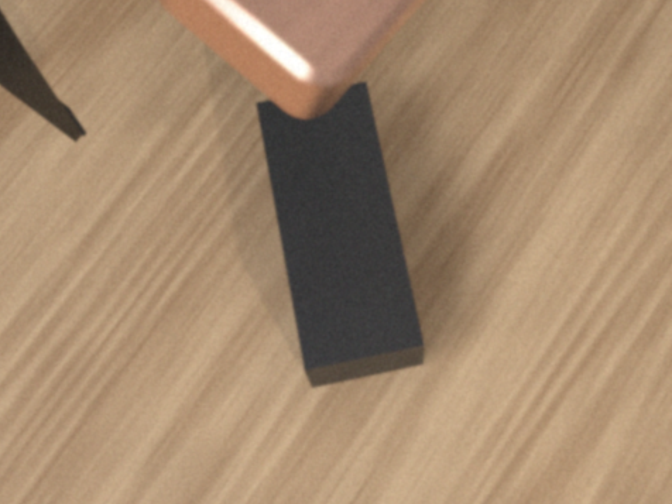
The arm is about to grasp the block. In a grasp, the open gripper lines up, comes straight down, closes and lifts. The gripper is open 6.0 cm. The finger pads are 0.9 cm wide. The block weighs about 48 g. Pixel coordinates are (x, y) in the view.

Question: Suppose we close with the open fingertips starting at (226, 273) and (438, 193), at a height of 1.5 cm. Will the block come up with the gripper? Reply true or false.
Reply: true
